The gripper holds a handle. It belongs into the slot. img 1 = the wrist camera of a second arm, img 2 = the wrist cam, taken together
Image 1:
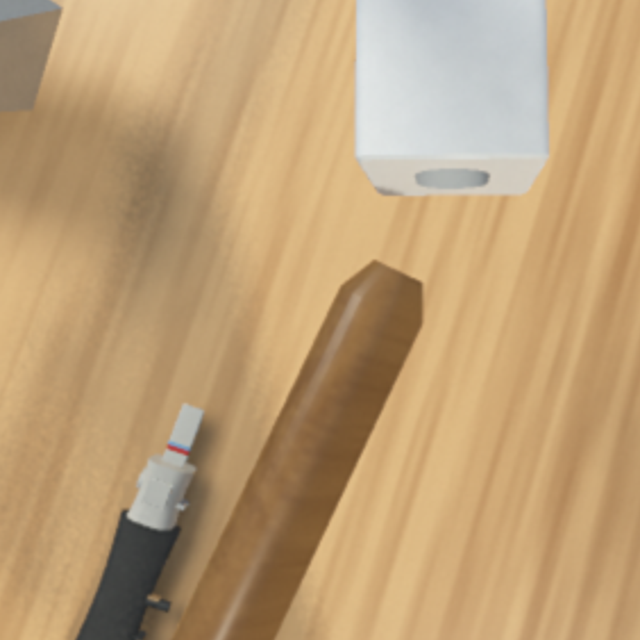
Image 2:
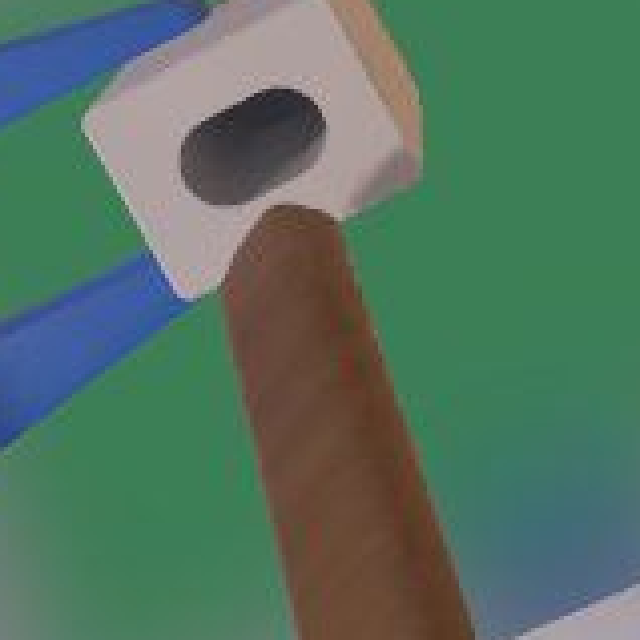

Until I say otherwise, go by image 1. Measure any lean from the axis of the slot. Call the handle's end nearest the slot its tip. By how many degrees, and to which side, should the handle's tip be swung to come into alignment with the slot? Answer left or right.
26 degrees, left

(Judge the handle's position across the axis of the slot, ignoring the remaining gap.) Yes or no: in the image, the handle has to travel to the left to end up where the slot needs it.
No

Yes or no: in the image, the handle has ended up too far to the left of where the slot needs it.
Yes

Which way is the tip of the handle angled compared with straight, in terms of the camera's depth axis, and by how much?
Toward the camera, 2°

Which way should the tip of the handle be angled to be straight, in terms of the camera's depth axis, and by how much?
Away from the camera, 2°
